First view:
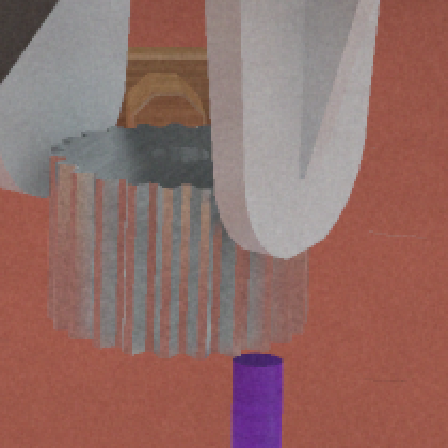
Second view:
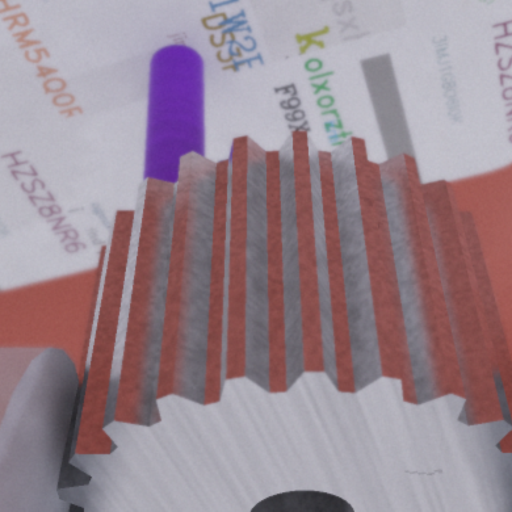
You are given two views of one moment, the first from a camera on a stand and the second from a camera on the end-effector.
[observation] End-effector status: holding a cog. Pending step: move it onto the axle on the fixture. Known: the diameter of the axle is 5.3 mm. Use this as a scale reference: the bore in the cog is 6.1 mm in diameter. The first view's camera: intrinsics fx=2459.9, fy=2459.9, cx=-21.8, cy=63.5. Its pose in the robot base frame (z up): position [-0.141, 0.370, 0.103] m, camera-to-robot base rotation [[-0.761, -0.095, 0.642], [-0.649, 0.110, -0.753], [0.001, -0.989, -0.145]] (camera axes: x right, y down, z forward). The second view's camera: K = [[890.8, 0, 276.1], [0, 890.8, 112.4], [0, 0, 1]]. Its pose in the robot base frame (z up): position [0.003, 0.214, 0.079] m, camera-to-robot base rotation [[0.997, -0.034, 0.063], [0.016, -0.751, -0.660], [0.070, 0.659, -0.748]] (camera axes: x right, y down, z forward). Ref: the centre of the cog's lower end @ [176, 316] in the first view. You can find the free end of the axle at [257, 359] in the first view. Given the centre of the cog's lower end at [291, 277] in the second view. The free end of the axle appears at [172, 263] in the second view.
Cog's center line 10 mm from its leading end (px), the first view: [179, 225]
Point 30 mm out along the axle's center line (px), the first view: [263, 77]
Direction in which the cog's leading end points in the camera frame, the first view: [-0.01, 0.98, 0.21]
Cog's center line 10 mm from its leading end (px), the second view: [296, 397]
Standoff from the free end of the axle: 3.7 mm
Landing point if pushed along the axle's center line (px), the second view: [287, 238]
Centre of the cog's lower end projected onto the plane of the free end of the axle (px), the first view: [176, 350]
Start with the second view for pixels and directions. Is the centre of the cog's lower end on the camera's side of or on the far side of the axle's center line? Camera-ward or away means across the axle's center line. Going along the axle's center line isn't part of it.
Camera's side
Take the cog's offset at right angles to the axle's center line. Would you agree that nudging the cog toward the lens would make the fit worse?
Yes
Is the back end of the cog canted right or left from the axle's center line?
Left
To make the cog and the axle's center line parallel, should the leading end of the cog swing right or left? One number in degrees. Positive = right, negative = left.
-3
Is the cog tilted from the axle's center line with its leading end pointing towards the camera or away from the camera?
Away
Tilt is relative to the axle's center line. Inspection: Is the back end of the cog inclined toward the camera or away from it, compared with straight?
The back end is inclined 3° toward the camera.
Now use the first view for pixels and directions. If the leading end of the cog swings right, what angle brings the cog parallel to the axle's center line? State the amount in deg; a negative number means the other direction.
1
